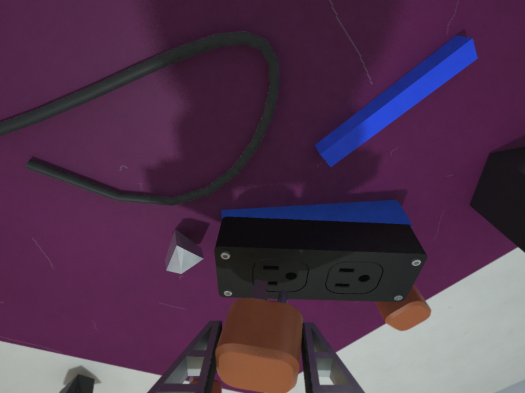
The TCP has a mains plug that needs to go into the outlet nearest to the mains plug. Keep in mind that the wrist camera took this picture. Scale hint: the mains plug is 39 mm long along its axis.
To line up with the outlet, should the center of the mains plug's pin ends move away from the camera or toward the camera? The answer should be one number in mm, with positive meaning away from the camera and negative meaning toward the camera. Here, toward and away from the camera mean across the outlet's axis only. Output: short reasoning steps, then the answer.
Tip at (271, 291), outlet at (280, 276)
Gap along the axis ≈ 11.9 mm
Pushed straight in, it lands at (272, 271)
Its miss has a component of 4.6 px toward the camera
Scale that way ≈ 1.22 px/mm
Offset = 4.6 / 1.22 = 3.8 mm
=> 3.8
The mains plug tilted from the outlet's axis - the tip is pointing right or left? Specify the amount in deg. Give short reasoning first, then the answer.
Tip at (271, 291)
30 mm back along its center line: (259, 351)
If it were straight, that would be at (270, 354)
The difference has a component of 10.3 px left
At about 2.47 px/mm, that's 10.3 / 2.47 = 4.2 mm
Its back end leans asin(4.2 / 30) = 8° that way, so its tip points right
=> 8 degrees right
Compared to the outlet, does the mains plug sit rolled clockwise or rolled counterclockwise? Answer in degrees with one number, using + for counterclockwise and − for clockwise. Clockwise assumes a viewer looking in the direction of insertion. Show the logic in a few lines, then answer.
Across its tip, its midline runs from (255, 288) to (288, 293)
Matched to the outlet, that would run from (255, 288) to (288, 293)
So it's rolled about 0°
=> 0
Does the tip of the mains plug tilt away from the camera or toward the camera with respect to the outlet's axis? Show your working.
If it were straight, the mains plug would be seen about 55° from end-on
It's seen about 51° from end-on
Its back end leans 55 - 51 = 4° toward the camera, so its tip points away from the camera
=> Away
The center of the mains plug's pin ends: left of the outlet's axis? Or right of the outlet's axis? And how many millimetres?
4.4 mm left
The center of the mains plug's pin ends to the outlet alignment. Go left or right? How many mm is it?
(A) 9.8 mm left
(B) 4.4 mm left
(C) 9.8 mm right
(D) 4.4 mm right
D
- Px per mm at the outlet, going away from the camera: 1.2
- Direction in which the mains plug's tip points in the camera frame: [0.12, -0.50, 0.86]
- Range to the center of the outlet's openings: 15.8 cm
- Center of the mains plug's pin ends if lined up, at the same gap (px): (280, 295)
